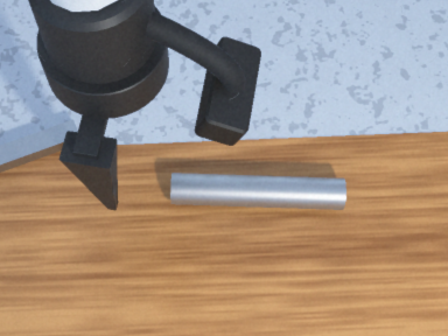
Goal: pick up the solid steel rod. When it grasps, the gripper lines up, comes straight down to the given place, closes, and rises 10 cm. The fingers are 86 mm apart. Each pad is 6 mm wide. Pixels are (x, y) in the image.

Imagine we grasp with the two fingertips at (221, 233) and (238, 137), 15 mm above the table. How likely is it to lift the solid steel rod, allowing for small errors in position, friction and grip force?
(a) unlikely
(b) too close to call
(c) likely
b
